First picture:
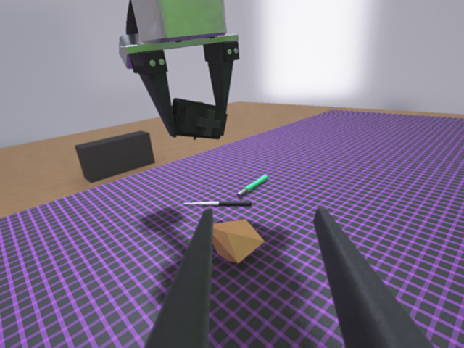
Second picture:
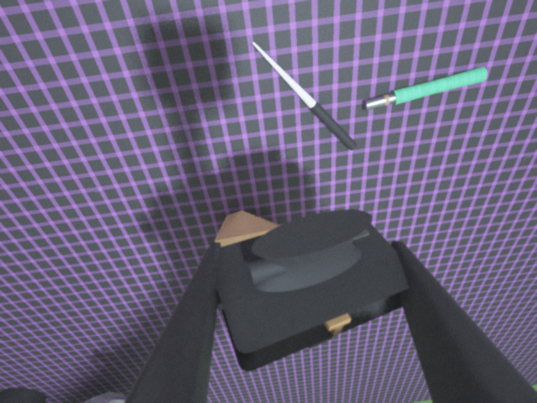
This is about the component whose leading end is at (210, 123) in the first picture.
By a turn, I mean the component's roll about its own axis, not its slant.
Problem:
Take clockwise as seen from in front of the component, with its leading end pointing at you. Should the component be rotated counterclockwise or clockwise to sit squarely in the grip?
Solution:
Counterclockwise
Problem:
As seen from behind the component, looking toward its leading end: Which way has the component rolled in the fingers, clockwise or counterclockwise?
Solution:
Counterclockwise
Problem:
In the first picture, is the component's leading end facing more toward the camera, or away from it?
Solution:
Toward
